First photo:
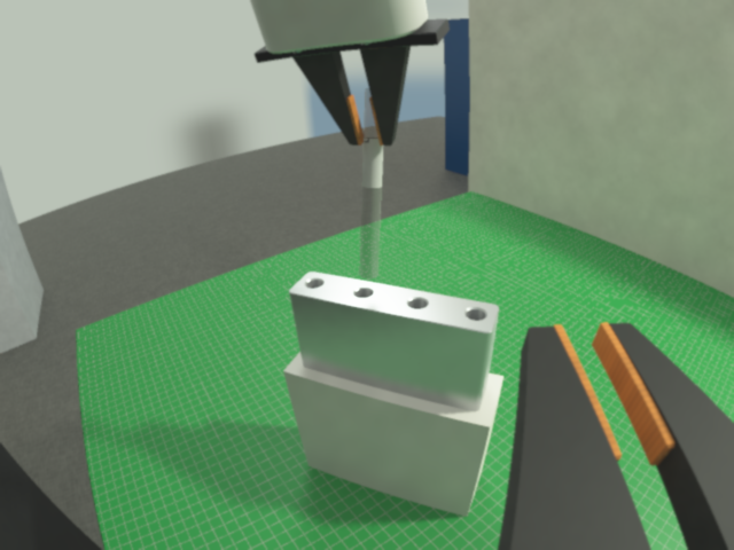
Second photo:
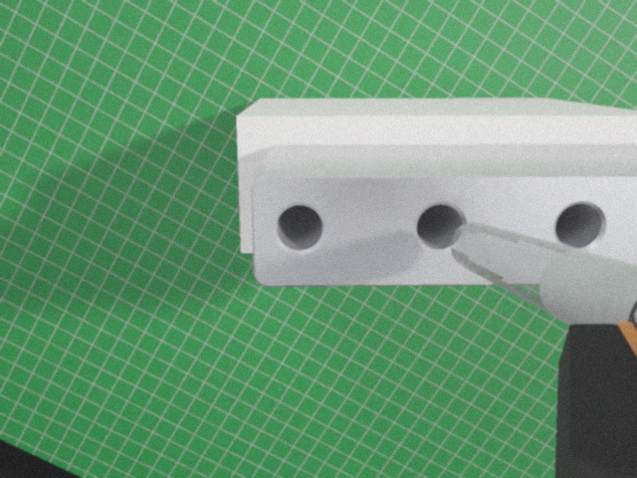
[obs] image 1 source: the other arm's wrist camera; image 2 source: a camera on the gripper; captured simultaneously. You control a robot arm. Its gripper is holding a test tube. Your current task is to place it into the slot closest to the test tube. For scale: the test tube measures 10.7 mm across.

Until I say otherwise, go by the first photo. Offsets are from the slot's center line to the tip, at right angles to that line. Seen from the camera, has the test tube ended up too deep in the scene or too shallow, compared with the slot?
Too shallow

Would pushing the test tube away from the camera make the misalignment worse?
No

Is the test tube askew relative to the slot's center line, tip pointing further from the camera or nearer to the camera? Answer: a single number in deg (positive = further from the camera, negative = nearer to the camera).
-7
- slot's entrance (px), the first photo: [363, 292]
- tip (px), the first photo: [368, 275]
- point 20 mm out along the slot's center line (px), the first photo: [361, 263]
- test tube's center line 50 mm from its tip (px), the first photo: [371, 191]
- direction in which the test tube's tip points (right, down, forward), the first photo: [-0.03, 0.92, 0.38]
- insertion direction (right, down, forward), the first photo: [0.06, 0.87, 0.50]
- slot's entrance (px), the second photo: [440, 228]
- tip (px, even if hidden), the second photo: [472, 245]
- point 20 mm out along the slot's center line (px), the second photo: [459, 250]
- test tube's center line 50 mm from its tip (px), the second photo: [566, 282]
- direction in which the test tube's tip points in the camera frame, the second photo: [-0.05, -0.10, 0.99]
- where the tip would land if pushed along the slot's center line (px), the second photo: [459, 230]
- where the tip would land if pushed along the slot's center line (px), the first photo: [369, 294]

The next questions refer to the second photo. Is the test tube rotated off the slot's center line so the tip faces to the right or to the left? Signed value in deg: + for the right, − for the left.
-1

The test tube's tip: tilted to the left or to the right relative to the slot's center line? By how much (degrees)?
left, 1 deg
